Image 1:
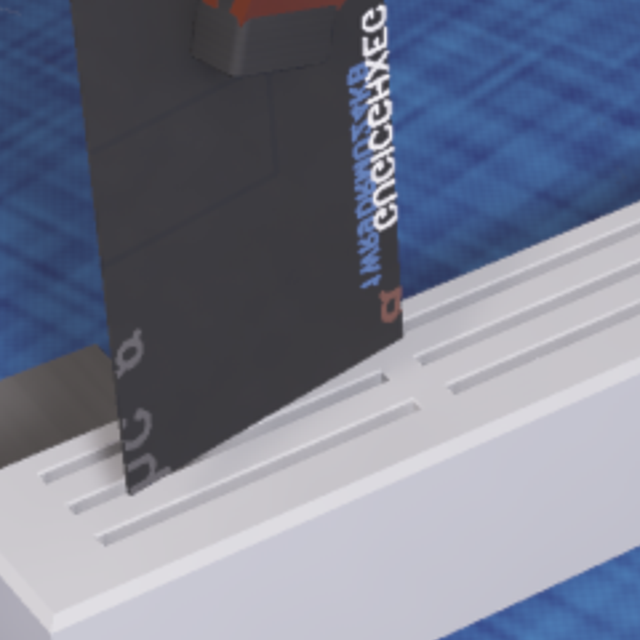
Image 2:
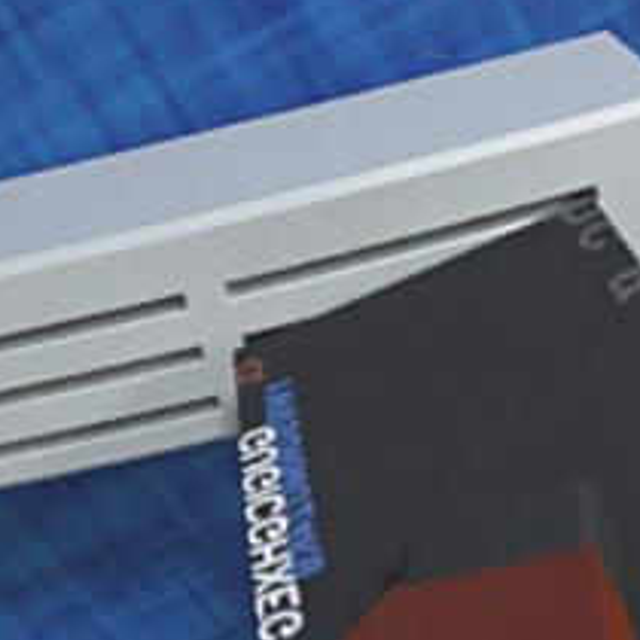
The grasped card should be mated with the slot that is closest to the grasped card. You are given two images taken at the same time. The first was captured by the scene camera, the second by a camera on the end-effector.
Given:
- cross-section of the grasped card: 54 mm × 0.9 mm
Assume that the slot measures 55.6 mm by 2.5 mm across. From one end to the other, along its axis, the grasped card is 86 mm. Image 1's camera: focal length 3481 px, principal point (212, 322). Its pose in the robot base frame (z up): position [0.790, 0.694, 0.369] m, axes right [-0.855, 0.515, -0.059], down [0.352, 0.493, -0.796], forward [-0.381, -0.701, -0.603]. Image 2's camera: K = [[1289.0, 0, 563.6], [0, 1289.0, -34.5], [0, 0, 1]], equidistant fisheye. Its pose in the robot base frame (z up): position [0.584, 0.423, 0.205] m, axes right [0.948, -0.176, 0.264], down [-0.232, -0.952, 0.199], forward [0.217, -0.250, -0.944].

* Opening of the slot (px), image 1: (262, 470)
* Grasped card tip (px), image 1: (268, 414)
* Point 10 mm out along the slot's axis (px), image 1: (258, 418)
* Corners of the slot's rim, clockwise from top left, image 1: (96, 535), (412, 399), (421, 407), (105, 545)
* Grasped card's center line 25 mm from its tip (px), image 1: (257, 275)
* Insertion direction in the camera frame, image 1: [0.06, 0.80, 0.60]
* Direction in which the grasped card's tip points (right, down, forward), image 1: [0.08, 0.82, 0.57]
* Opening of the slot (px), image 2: (413, 244)
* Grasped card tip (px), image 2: (412, 276)
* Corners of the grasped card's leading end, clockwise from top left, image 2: (241, 345), (582, 198), (584, 203), (244, 351)
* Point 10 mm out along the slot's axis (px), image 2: (425, 273)
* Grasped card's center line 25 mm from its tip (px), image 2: (447, 371)
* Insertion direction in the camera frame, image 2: [-0.26, -0.20, 0.94]
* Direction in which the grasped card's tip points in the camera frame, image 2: [-0.27, -0.24, 0.93]
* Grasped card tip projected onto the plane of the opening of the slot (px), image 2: (401, 247)
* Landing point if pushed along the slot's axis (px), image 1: (272, 465)

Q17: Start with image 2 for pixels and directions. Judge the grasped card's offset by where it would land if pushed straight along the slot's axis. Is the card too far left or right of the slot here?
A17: left

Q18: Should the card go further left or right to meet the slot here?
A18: right

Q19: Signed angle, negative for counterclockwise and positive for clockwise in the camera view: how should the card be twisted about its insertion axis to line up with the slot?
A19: 10°

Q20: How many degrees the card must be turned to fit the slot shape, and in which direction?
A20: 10° clockwise
